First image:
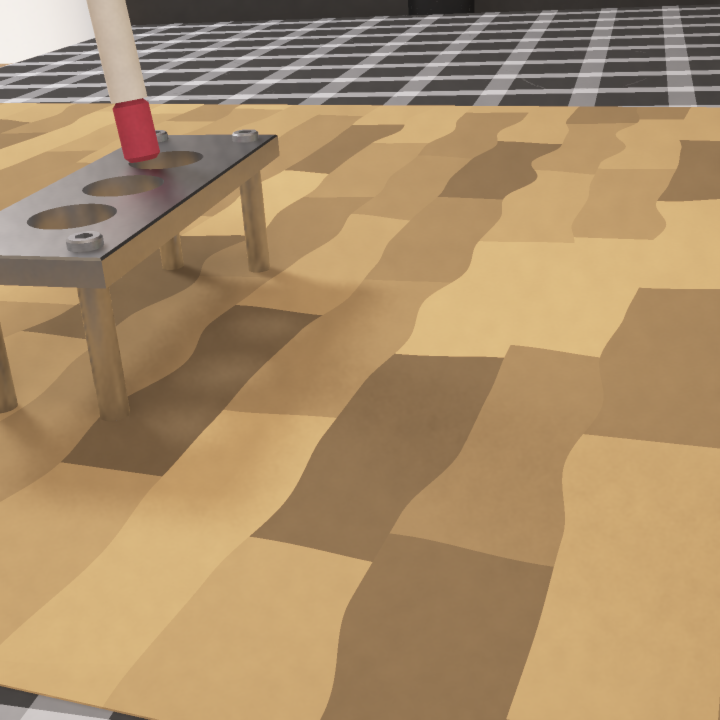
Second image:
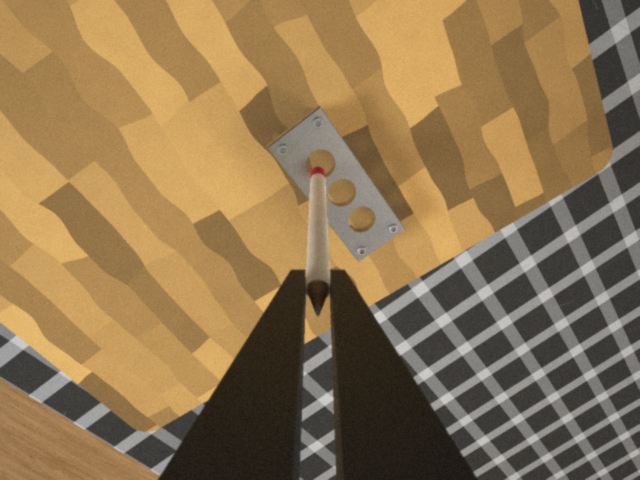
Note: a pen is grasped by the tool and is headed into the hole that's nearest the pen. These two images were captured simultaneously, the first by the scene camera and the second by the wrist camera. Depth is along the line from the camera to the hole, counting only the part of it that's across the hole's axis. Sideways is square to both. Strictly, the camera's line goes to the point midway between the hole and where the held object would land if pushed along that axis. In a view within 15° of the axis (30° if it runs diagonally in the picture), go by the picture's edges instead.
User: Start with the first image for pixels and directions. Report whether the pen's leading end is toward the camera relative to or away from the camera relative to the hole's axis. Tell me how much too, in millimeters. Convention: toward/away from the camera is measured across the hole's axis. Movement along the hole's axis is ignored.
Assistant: toward, 0.7 mm
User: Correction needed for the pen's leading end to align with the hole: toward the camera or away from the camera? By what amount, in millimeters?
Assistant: away, 0.7 mm
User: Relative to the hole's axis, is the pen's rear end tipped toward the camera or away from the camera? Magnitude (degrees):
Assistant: away, 8.2°
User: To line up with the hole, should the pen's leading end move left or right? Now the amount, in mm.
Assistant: right, 4.6 mm
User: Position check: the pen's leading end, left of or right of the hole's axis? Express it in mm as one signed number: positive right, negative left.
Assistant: -4.6
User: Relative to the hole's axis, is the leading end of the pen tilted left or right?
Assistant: right
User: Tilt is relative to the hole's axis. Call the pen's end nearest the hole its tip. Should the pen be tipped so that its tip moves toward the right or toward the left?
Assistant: Its tip should move toward the left.
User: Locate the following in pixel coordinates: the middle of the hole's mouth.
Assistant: [166, 159]
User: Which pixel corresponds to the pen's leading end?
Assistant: [143, 160]
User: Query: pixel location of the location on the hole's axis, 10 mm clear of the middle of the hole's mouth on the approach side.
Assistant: [159, 110]
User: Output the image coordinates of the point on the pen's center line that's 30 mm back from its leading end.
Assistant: [107, 7]
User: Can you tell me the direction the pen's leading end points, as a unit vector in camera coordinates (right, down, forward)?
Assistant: [0.18, 0.94, 0.29]
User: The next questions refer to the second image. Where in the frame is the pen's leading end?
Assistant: [317, 172]
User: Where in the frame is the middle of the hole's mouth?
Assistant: [320, 164]
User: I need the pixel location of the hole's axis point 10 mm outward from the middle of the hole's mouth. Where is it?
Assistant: [324, 169]
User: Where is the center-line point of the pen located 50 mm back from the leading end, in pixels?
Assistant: [317, 211]
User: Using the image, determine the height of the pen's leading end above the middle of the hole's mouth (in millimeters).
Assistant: 0.6 mm
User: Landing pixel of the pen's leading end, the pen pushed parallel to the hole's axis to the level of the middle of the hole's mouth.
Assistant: [317, 172]
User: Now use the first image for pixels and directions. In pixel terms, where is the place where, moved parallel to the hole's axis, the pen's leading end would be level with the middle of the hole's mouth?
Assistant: [143, 162]
